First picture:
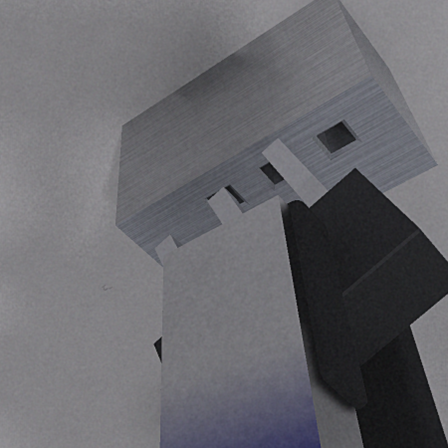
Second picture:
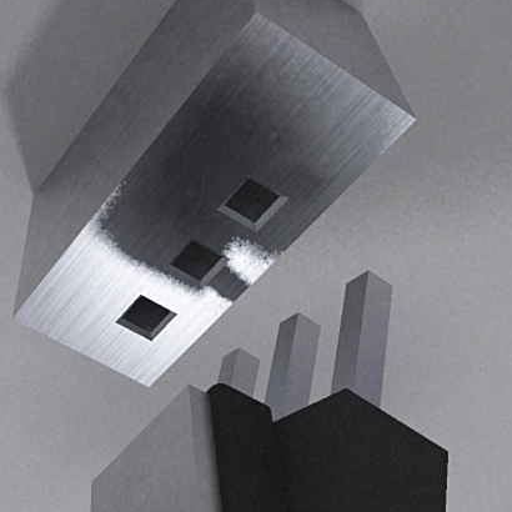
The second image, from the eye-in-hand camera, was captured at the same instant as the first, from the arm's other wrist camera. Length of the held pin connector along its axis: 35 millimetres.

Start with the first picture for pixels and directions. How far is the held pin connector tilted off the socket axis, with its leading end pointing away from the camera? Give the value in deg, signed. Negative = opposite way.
4
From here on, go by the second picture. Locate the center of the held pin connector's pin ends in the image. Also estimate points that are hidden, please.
[300, 324]
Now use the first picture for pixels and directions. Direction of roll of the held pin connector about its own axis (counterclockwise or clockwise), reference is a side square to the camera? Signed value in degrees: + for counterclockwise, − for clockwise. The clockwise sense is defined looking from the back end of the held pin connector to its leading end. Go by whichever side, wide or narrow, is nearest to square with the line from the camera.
10
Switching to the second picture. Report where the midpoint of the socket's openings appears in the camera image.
[196, 264]
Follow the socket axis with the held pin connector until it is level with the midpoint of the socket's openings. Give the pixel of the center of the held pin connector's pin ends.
[287, 267]
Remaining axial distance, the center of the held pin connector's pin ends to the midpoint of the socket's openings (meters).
0.0119 m
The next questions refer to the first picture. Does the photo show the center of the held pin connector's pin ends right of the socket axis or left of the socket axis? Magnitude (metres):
0.0106 m left
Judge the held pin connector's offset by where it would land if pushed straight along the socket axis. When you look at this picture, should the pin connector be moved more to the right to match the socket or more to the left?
right
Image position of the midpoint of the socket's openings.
[279, 172]
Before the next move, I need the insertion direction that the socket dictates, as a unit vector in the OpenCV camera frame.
[0.03, -0.58, 0.82]
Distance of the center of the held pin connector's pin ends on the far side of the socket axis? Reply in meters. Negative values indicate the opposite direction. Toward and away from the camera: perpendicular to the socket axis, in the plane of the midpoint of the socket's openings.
-0.0063
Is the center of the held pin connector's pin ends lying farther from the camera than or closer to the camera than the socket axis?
Closer
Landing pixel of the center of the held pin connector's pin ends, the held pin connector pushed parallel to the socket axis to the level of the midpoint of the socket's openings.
[216, 155]
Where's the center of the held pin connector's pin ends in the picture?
[221, 199]
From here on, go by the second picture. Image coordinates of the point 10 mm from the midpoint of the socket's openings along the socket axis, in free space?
[200, 311]
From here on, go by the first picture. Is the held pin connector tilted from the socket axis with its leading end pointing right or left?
Left
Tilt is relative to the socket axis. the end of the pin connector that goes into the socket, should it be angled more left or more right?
right
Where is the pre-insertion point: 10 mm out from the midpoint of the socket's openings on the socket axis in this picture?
[287, 210]
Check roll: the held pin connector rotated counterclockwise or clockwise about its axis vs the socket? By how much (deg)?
0 degrees
